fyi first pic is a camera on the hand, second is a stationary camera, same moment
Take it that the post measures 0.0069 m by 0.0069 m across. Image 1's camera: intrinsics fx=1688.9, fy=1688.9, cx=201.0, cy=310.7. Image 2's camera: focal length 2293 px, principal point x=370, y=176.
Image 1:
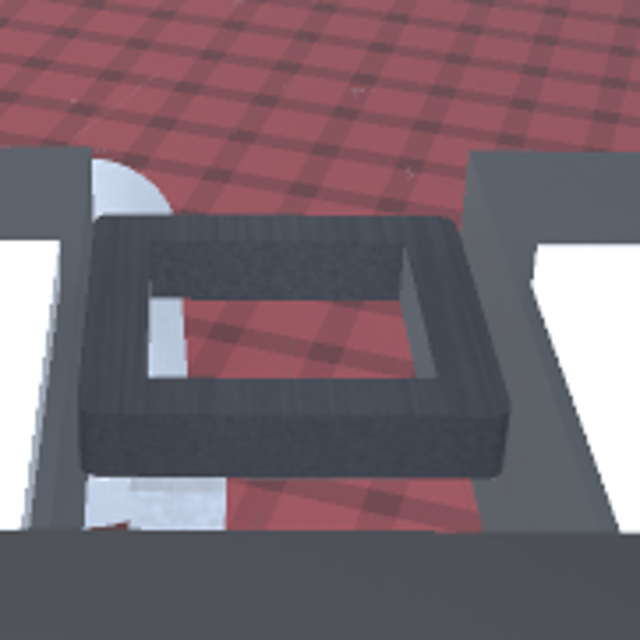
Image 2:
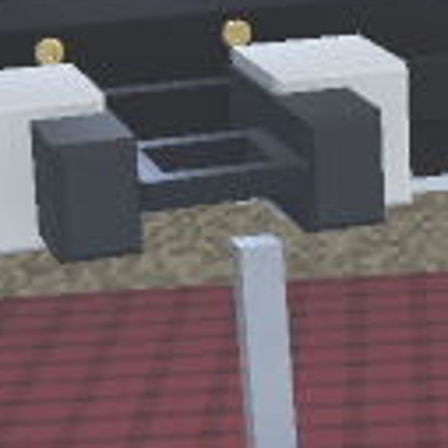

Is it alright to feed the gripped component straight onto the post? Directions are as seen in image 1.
Not yet. Swing the gripped component's back end 3° toward the camera, pivoting on its leading end. Move the gripped component 7.0 mm left. Then slide it straight on.
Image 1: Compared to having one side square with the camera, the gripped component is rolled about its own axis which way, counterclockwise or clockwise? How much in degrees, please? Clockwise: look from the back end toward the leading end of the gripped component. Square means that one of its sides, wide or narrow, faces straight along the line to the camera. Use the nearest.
counterclockwise, 4°
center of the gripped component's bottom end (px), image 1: x=281, y=366
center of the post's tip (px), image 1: x=179, y=462
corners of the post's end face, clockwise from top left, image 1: x=134, y=432, x=226, y=434, x=226, y=494, x=129, y=491
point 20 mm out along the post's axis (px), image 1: x=184, y=226
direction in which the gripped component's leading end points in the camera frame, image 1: [-0.01, 0.86, 0.51]
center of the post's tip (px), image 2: x=256, y=240
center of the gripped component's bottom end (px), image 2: x=207, y=183
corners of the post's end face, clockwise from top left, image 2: x=230, y=239, x=271, y=233, x=281, y=242, x=240, y=247
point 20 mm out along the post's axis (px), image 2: x=247, y=120
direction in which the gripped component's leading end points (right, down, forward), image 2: [0.04, 0.97, 0.25]
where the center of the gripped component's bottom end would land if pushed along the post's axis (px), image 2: x=212, y=243
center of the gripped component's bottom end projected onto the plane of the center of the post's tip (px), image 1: x=274, y=480
